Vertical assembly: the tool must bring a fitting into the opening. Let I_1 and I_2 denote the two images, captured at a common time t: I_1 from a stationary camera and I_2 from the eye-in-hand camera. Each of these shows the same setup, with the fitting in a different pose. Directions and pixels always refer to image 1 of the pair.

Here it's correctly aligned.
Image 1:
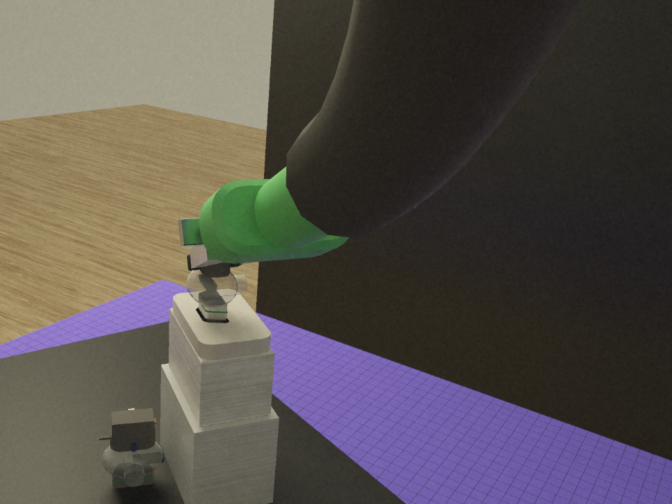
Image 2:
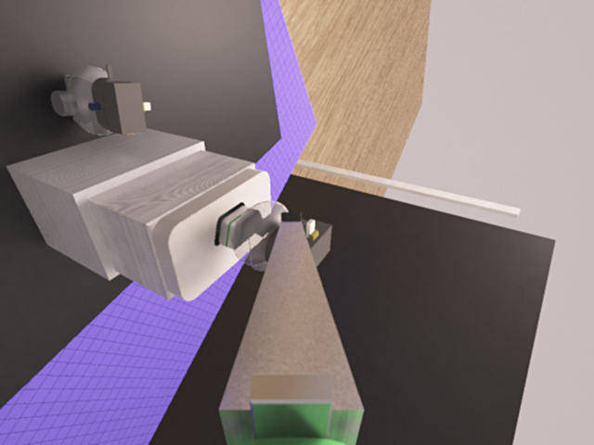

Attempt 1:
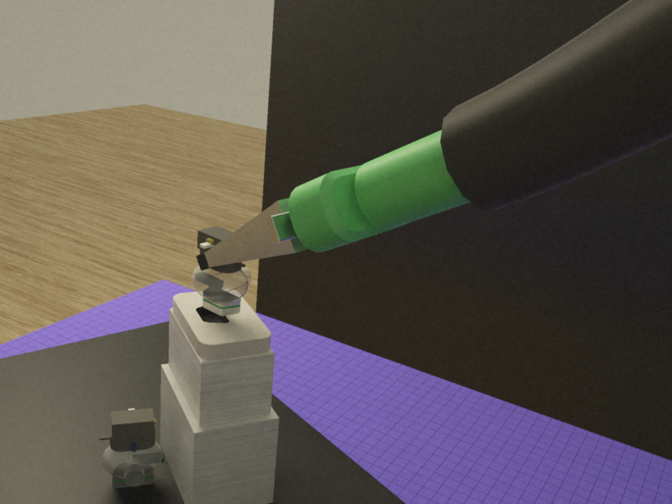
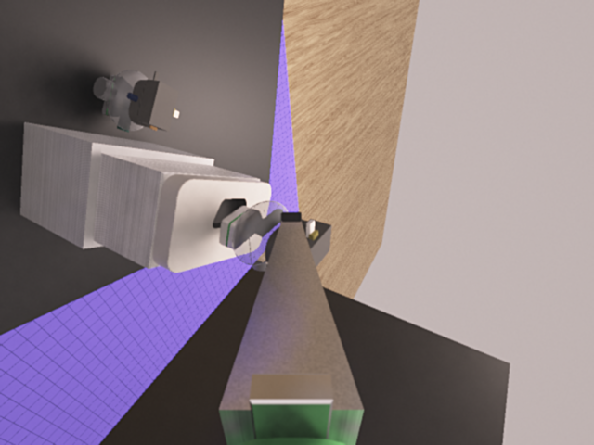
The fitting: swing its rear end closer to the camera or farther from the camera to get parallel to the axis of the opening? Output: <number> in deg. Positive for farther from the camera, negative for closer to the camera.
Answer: 0

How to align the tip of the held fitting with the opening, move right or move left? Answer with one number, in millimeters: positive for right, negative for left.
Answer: -5.7

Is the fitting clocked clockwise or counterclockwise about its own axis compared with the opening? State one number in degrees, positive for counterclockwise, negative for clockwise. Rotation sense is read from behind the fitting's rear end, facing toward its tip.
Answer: +25

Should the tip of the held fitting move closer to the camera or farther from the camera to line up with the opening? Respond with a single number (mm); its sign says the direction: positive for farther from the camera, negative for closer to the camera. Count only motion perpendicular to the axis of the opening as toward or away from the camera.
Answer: +3.3

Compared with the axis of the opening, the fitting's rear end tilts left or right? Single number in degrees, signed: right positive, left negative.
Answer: 0

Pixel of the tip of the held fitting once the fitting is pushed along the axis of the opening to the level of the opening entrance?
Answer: (218, 315)

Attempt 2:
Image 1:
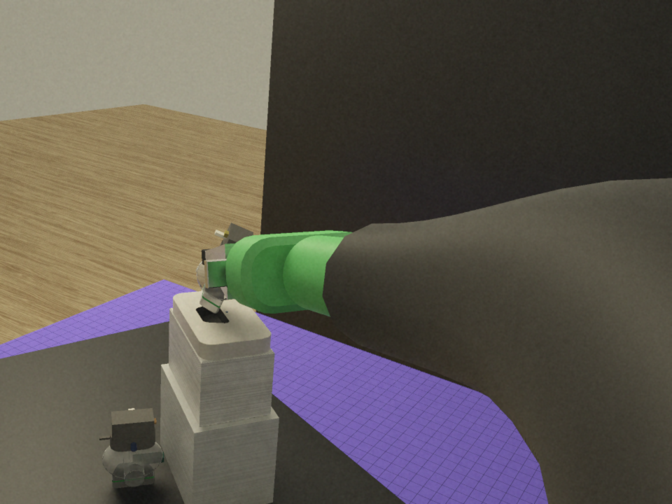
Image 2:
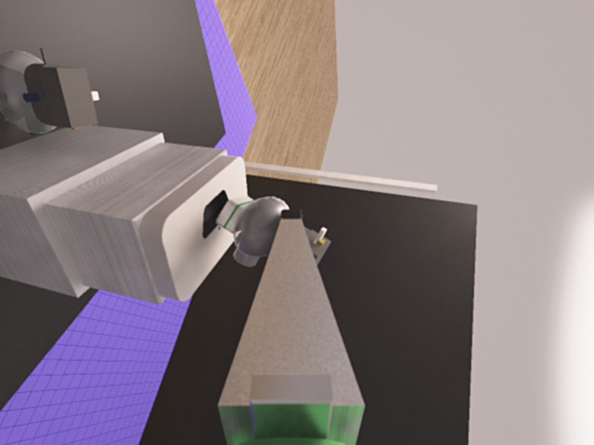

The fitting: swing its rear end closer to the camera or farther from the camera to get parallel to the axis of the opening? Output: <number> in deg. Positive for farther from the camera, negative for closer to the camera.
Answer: +5

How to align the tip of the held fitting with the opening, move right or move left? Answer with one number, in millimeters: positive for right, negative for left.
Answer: +2.0

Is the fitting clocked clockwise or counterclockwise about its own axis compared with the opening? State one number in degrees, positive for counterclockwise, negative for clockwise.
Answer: -20

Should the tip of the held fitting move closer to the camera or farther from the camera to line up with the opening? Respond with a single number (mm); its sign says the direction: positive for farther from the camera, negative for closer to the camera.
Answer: -6.3

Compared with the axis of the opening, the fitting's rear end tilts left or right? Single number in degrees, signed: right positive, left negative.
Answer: +21

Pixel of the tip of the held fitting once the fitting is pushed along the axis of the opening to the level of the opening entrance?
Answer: (208, 310)

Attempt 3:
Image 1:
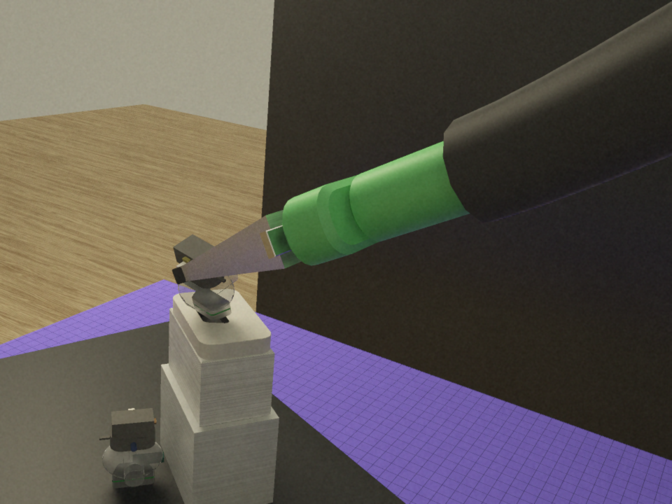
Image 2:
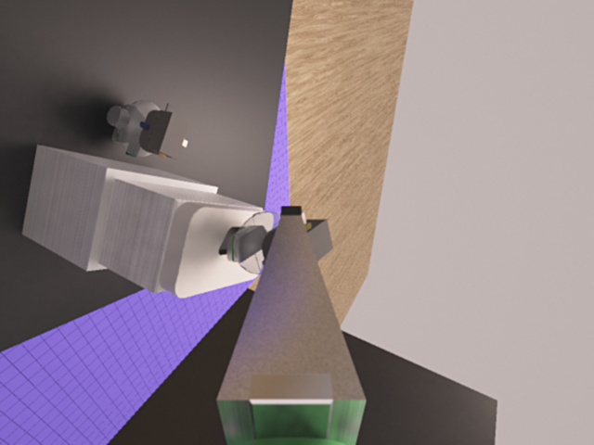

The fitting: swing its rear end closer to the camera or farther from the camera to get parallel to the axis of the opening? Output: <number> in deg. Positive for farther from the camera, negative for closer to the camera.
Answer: +18

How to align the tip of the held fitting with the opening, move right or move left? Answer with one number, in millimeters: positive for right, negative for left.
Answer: +0.3

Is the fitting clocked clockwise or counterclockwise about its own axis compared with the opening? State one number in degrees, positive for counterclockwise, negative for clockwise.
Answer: +24

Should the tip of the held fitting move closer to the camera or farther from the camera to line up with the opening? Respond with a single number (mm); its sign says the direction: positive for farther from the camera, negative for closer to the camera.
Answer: +1.1

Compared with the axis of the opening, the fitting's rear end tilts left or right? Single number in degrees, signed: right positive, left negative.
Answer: -11

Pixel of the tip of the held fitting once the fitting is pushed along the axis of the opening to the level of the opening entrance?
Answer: (210, 314)
